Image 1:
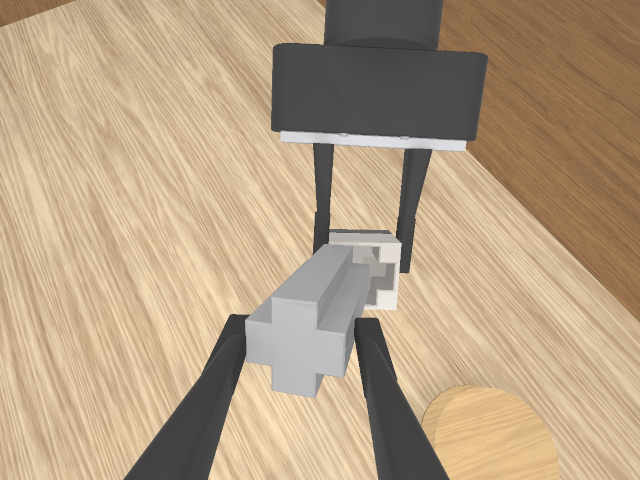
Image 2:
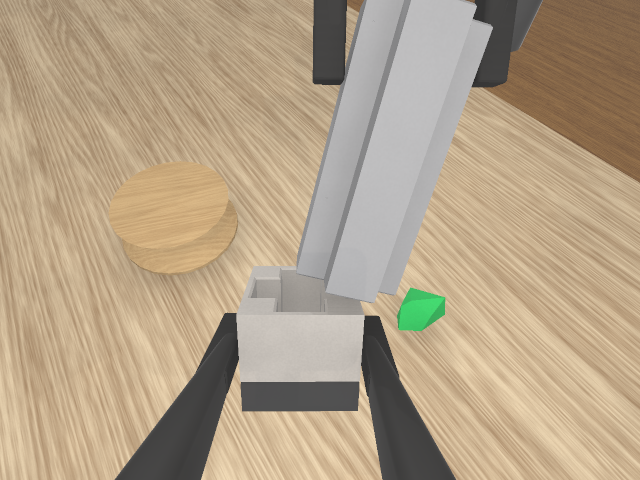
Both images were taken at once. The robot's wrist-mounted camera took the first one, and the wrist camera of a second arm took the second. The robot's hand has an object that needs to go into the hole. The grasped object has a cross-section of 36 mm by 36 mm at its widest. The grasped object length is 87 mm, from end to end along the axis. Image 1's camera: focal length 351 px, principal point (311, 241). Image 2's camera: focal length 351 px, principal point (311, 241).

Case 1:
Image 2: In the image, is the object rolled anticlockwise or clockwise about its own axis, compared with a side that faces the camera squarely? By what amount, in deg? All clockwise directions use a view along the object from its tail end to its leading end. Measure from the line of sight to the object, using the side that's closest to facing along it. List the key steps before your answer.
Across its leading end, its midline runs from (297, 265) to (387, 286)
Square to the camera, that would run from (299, 262) to (389, 290)
So it's rolled about 13° anticlockwise
Final answer: 13 deg anticlockwise

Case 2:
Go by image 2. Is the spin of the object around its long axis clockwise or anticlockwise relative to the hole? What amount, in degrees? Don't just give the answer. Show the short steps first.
Across its leading end, its midline runs from (297, 265) to (387, 286)
Matched to the hole, that would run from (297, 265) to (387, 286)
So it's rolled about 0°
Final answer: 0 deg
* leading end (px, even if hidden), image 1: (337, 274)
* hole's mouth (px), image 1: (363, 276)
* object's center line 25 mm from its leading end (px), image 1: (329, 289)
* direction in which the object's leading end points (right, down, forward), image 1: [0.25, -0.21, 0.95]
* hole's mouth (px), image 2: (301, 286)
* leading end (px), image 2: (343, 276)
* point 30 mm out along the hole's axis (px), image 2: (301, 209)
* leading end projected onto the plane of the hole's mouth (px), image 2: (342, 290)
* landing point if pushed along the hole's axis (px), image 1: (337, 271)
